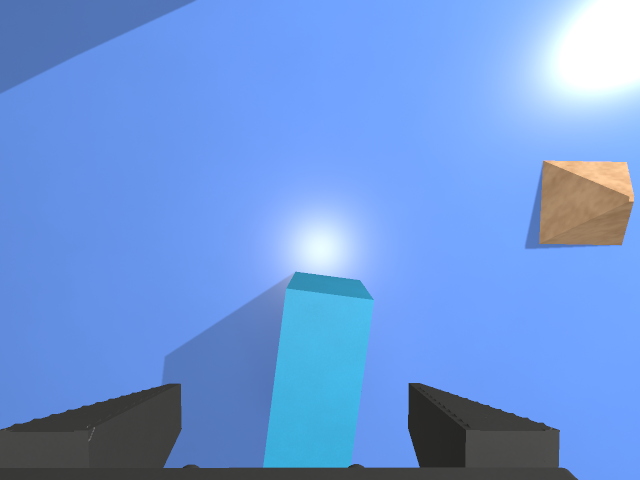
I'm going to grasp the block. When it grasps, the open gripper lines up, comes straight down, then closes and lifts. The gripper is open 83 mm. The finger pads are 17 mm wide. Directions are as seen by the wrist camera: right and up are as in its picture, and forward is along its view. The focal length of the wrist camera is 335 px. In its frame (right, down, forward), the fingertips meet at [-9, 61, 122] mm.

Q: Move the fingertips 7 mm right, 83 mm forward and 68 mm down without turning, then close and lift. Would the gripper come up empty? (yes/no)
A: no

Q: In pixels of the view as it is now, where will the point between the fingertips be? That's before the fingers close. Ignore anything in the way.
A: [316, 449]

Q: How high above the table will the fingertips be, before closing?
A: 24 mm

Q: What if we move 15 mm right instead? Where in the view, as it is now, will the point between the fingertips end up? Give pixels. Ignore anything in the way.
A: [336, 406]

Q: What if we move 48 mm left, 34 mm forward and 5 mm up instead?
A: [197, 359]

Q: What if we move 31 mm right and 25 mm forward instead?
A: [369, 377]

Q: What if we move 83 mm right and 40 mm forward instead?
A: [471, 365]
